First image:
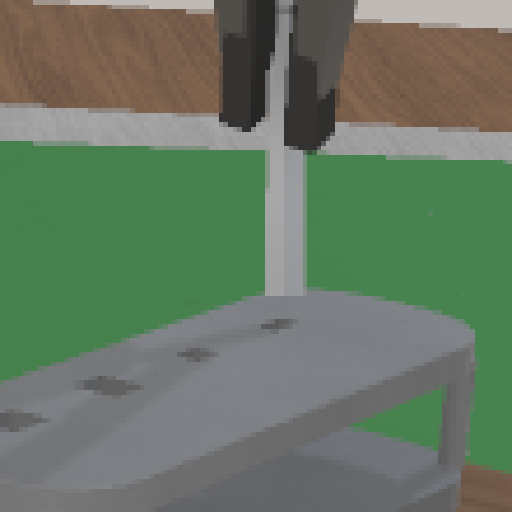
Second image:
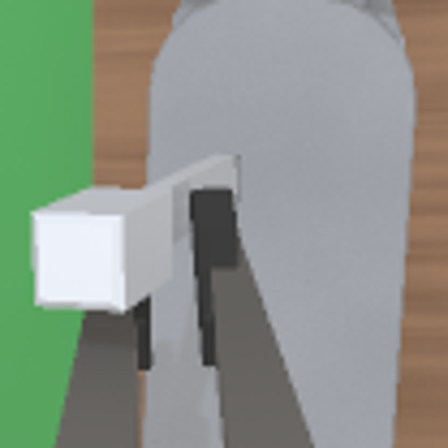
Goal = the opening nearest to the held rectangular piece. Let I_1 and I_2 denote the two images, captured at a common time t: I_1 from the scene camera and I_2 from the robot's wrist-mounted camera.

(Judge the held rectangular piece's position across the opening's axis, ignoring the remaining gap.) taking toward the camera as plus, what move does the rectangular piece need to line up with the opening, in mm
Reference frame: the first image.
+1.4 mm
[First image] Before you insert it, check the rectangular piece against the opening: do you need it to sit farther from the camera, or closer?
Closer
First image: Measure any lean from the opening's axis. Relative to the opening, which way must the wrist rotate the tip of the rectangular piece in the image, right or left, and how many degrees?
Left, 5 degrees
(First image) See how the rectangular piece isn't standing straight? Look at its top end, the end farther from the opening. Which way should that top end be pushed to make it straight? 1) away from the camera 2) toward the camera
2
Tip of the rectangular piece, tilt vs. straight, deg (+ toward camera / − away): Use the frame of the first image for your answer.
13°
